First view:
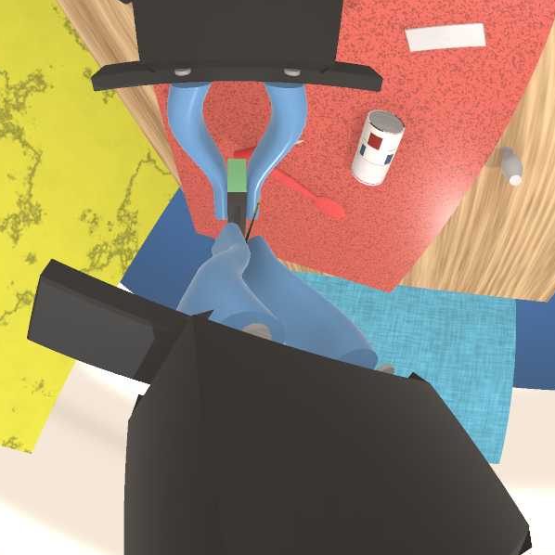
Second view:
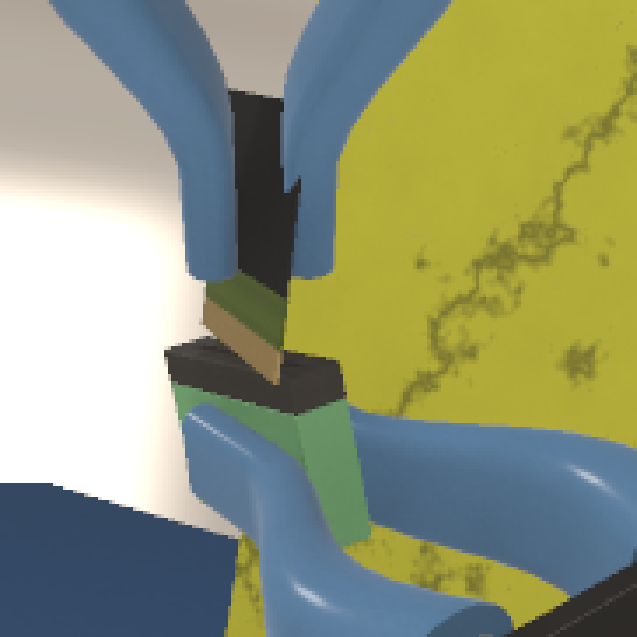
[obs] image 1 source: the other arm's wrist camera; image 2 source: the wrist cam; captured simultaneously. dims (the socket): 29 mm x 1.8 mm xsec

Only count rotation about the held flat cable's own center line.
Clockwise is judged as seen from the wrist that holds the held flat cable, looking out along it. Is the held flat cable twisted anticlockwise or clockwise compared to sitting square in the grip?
anticlockwise
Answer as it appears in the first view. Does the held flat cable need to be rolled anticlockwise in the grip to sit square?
no
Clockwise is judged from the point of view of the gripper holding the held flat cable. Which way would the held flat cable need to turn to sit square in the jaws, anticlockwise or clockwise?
clockwise
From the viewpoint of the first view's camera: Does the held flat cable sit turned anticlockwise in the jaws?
yes
